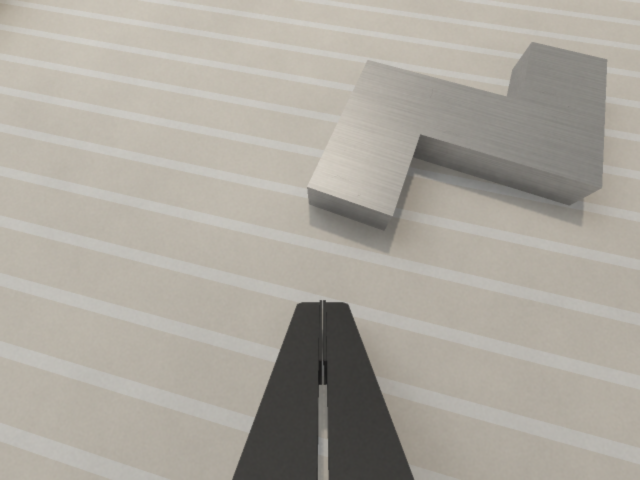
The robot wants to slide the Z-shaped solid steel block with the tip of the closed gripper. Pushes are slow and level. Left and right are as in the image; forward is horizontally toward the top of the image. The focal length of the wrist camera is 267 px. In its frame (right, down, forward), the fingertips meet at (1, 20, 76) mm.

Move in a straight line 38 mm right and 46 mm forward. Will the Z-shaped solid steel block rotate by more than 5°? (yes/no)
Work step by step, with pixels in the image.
The push goes from (322, 311) to (432, 171).
In the image, it goes mostly up.
The center of mass is at (463, 129).
The push's line passes through the center of mass.
Pushing up, through the center of mass, slides it with almost no turn.
Answer: no

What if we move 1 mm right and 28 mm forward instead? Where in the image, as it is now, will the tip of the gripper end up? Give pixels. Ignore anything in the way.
(326, 222)
